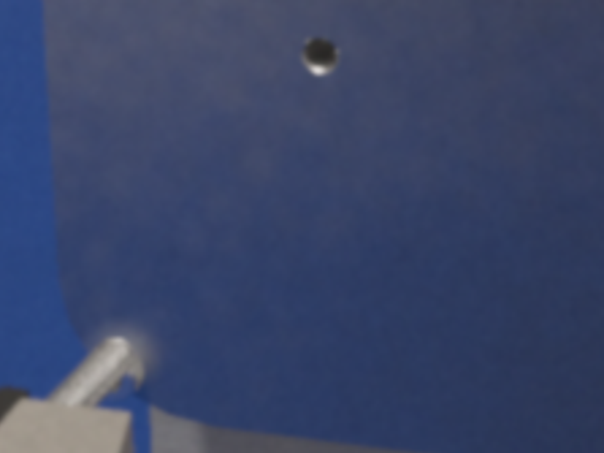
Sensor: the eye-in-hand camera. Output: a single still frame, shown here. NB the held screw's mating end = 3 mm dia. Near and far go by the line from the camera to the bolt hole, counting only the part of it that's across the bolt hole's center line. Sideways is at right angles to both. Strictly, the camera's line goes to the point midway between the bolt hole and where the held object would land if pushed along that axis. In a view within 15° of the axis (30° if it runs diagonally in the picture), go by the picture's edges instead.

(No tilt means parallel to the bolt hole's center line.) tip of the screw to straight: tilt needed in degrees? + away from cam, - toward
-8°
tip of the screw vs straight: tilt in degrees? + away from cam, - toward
+8°
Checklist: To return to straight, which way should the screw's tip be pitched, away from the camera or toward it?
The tip should be pitched 8° toward the camera.
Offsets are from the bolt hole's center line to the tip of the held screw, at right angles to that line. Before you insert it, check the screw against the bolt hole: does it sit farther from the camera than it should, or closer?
Farther
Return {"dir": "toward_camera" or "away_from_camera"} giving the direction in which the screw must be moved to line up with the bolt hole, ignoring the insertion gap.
{"dir": "toward_camera"}
